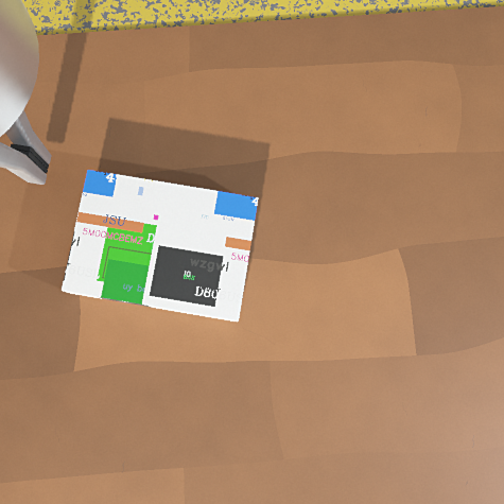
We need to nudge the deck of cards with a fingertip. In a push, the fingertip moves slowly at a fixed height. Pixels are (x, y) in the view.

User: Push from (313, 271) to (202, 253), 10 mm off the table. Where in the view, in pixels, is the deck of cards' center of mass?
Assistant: (163, 246)

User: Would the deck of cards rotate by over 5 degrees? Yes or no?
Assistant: No
